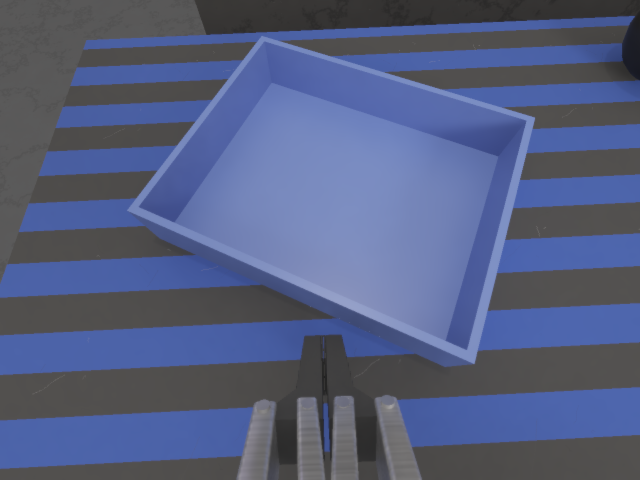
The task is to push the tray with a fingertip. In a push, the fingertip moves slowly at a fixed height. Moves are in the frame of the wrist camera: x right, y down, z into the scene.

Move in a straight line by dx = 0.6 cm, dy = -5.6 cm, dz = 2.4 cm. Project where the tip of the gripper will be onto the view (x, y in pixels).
(333, 236)

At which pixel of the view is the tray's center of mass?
(340, 186)

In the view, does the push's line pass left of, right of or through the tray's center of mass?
Through it

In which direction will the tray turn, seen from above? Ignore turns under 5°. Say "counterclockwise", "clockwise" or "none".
none
